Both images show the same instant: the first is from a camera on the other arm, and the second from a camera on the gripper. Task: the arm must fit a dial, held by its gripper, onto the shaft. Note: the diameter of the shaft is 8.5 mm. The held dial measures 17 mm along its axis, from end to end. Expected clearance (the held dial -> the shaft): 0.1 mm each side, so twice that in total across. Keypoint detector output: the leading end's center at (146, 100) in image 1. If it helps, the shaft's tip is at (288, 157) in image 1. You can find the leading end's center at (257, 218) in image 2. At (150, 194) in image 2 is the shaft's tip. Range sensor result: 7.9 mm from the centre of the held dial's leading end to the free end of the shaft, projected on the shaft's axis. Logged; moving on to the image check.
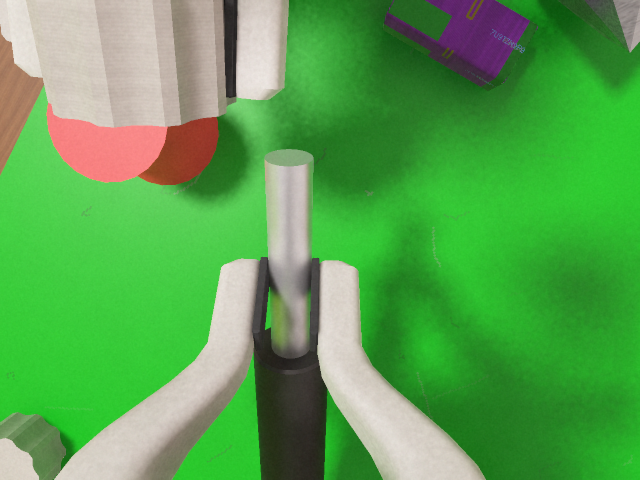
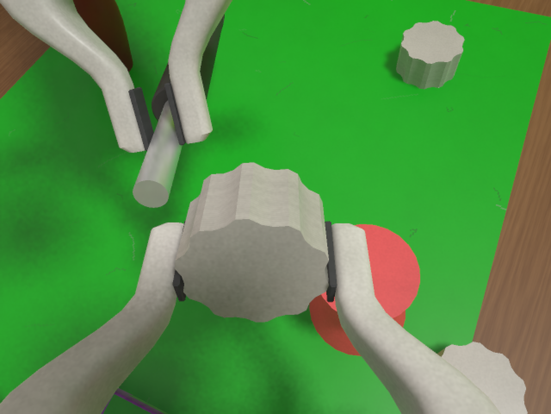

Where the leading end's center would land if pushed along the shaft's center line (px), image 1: (153, 143)
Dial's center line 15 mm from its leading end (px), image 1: (135, 6)

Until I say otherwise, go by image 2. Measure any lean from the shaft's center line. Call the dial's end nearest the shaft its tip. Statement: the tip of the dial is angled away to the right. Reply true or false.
true
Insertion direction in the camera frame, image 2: [-0.02, -0.65, 0.76]
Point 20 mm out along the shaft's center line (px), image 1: (287, 33)
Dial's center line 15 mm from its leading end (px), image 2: (253, 267)
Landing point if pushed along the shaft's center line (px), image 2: (257, 196)
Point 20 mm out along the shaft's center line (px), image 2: (131, 255)

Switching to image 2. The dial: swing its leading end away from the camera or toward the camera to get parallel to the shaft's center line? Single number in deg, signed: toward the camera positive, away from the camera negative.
0

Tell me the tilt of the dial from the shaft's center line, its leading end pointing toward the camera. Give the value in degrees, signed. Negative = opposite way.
0
